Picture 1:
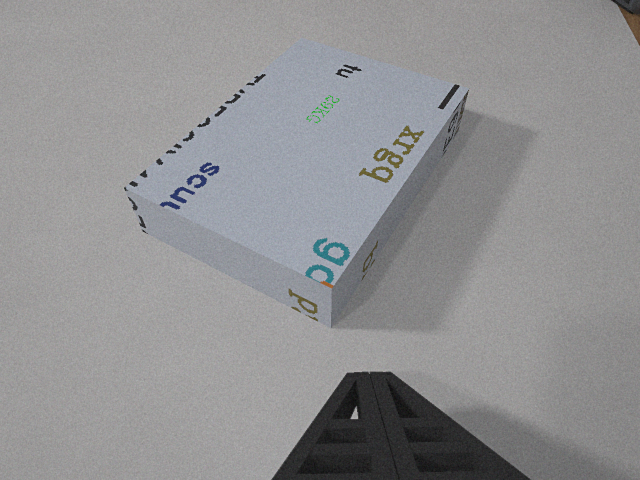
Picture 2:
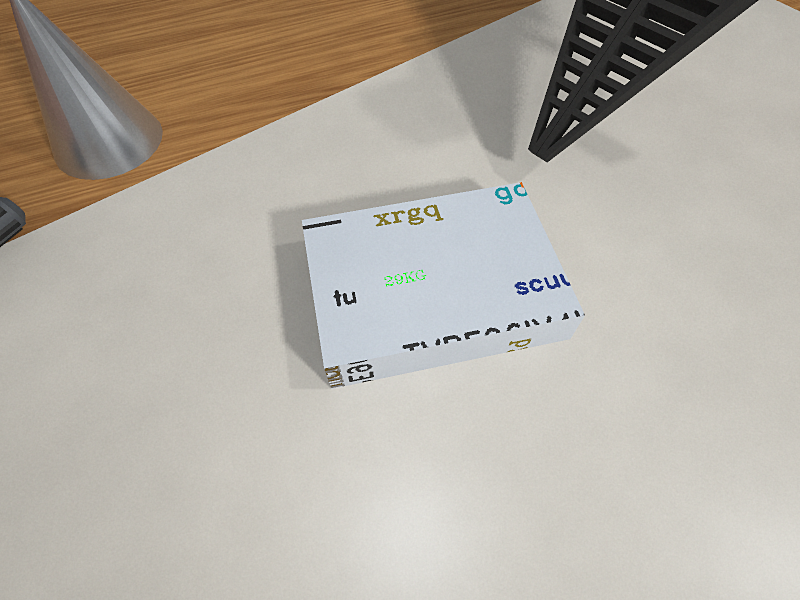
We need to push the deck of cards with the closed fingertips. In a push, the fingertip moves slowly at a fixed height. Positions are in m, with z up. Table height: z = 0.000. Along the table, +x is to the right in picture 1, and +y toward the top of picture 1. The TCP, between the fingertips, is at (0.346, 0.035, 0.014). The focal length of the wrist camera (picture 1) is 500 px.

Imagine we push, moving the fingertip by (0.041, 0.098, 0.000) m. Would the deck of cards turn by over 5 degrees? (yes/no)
no

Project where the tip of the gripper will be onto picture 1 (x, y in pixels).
(474, 98)

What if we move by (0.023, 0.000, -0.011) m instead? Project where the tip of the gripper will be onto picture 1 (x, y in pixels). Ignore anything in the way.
(468, 404)
